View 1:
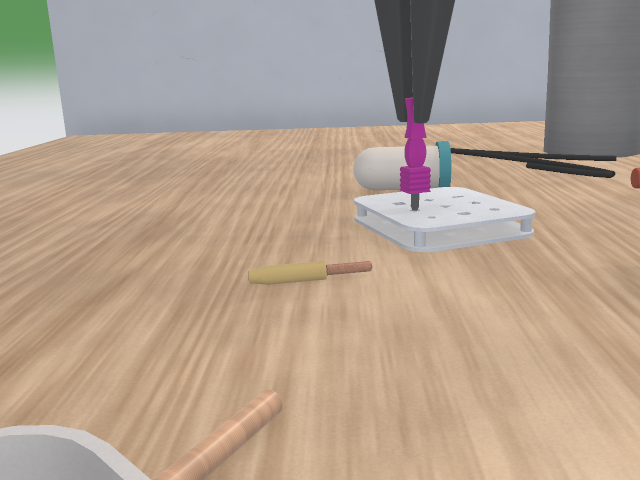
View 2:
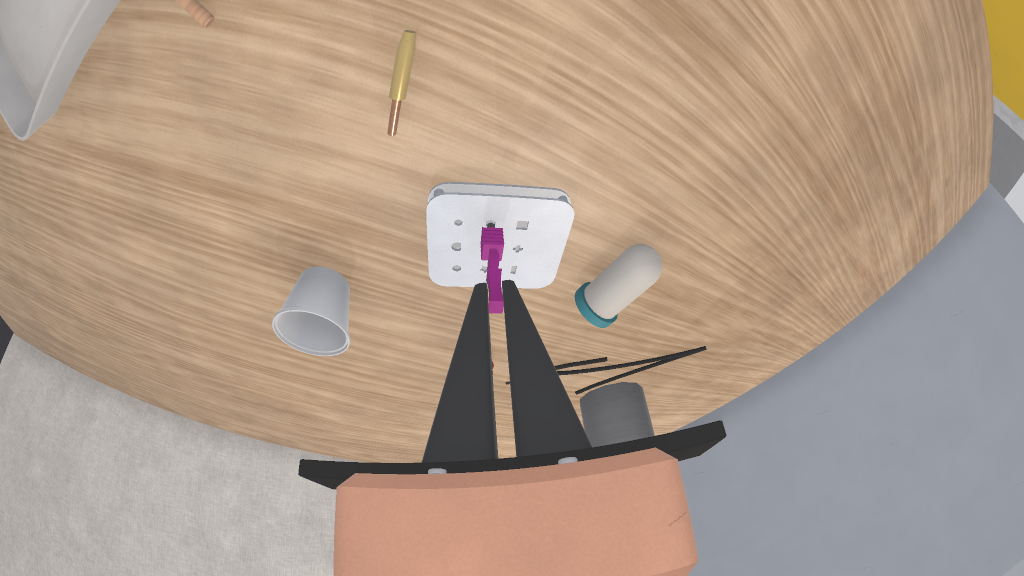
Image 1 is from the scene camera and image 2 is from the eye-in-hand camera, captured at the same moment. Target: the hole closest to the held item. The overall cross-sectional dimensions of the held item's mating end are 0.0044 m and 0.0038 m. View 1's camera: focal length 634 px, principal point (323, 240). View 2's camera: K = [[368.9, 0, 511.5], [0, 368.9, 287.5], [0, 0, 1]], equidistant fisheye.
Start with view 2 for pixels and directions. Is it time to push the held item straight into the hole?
Yes. It's lined up and straight, so push it straight in.
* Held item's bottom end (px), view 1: (414, 209)
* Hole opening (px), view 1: (414, 210)
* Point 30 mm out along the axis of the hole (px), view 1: (415, 146)
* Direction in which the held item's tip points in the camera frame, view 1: [0.03, 0.96, 0.27]
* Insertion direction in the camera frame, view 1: [0.03, 0.96, 0.27]
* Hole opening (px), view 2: (490, 223)
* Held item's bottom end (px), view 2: (490, 224)
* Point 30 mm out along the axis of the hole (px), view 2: (493, 268)
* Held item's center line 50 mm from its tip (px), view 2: (495, 304)
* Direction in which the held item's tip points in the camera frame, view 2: [-0.08, -0.77, 0.64]
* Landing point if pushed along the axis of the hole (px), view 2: (490, 224)
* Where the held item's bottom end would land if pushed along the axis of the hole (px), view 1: (414, 210)

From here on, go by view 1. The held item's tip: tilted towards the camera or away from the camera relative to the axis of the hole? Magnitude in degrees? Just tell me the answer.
0 deg

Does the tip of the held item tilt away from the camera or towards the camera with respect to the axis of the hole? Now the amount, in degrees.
0 deg
